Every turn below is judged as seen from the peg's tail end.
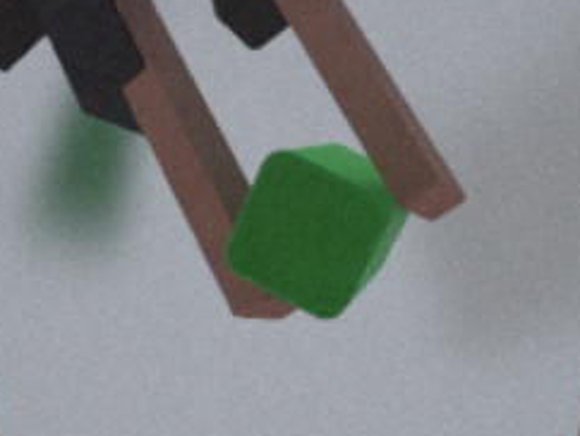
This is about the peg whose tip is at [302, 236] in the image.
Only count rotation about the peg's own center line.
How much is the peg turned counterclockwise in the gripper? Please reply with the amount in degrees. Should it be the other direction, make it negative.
-29
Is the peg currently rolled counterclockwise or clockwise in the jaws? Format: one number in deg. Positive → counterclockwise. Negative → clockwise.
-29
